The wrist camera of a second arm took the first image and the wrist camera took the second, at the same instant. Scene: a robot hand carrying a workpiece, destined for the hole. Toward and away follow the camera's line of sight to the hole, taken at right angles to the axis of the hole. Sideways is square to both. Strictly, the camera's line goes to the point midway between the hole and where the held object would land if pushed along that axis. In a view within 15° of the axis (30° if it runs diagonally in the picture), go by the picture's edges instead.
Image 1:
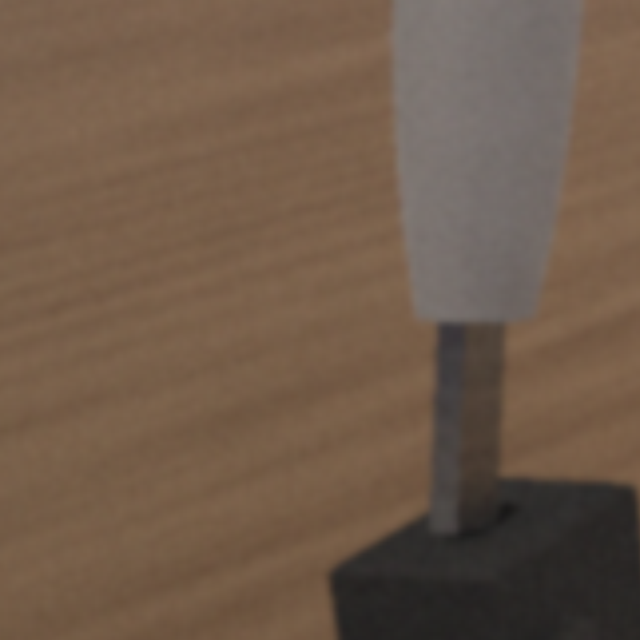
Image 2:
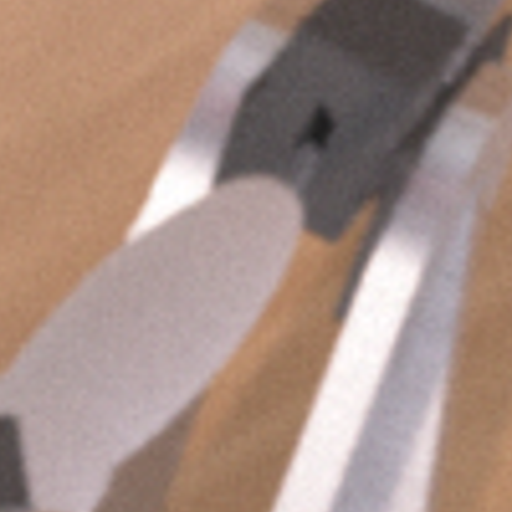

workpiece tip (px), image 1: x=467, y=527
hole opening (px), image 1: x=489, y=520
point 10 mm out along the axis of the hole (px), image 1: x=469, y=347
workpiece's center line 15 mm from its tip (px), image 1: x=479, y=249
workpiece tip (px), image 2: x=300, y=174
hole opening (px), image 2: x=313, y=139
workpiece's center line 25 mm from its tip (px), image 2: x=195, y=280
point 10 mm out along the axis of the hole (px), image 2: x=257, y=201
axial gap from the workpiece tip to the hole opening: 0.6 mm
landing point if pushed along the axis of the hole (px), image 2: x=303, y=170
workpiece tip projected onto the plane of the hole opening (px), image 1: x=468, y=538
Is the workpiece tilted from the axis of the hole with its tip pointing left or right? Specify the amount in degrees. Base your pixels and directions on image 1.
8 degrees left
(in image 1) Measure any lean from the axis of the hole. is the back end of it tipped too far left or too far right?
right
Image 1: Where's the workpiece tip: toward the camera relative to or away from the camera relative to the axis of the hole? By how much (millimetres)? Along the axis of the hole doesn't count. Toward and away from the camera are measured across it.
2.2 mm toward
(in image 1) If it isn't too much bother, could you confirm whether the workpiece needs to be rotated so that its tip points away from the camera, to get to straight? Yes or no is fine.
Yes
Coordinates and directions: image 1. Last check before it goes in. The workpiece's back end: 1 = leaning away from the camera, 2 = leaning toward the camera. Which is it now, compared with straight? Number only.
1
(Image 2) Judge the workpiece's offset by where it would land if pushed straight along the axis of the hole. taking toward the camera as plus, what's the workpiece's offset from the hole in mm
-2.3 mm
